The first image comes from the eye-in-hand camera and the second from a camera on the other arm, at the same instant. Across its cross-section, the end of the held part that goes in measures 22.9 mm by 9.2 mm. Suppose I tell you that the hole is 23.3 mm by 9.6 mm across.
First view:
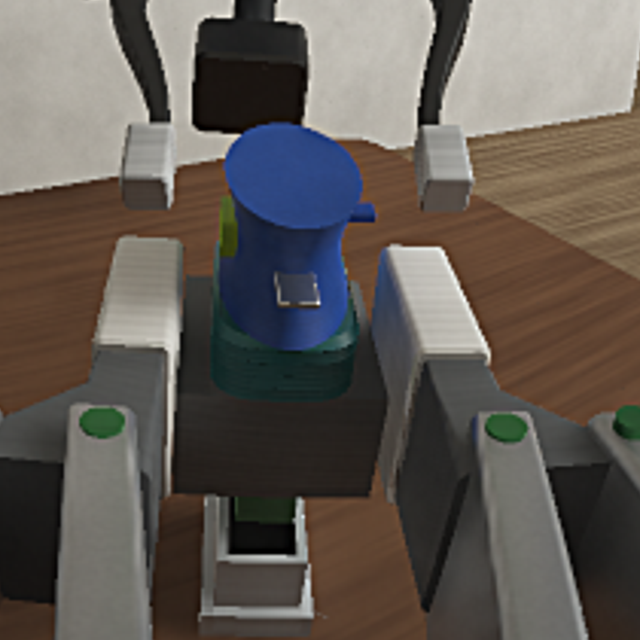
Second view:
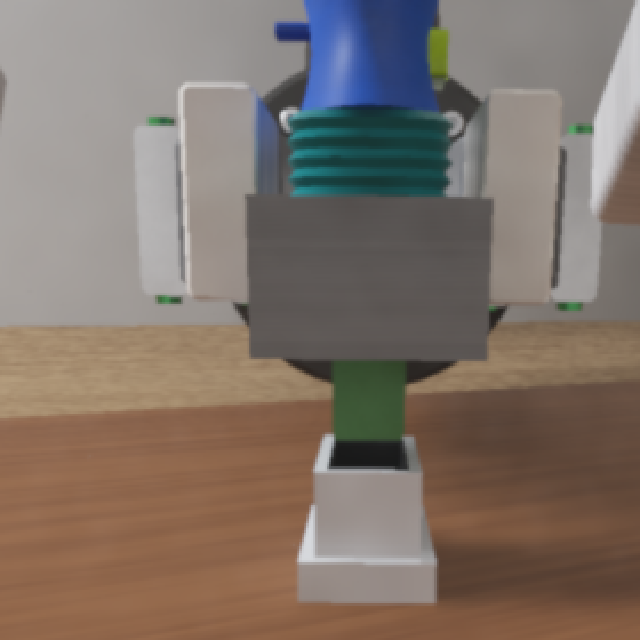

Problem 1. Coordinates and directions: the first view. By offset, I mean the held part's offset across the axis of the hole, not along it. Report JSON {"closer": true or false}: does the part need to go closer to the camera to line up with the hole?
{"closer": true}
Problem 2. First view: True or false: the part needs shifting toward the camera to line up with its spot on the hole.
True
